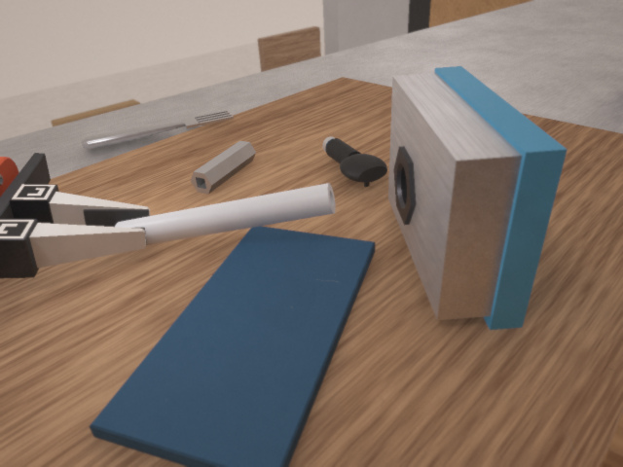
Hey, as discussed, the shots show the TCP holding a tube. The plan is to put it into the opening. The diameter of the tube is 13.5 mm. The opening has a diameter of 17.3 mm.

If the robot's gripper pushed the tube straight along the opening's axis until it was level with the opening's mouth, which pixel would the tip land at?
[402, 192]
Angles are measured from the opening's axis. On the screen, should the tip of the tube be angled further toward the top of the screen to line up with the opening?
No
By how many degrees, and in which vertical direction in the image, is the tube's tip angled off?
6° up
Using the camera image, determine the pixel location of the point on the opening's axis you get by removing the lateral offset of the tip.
[331, 191]
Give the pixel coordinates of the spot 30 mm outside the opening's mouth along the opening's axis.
[333, 191]
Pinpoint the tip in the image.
[331, 198]
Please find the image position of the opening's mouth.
[401, 185]
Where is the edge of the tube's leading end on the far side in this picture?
[334, 197]
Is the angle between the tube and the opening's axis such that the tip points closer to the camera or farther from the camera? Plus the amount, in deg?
15 deg closer
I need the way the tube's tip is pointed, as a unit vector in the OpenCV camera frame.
[0.96, -0.15, -0.24]
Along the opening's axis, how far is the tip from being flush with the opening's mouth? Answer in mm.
31.3 mm
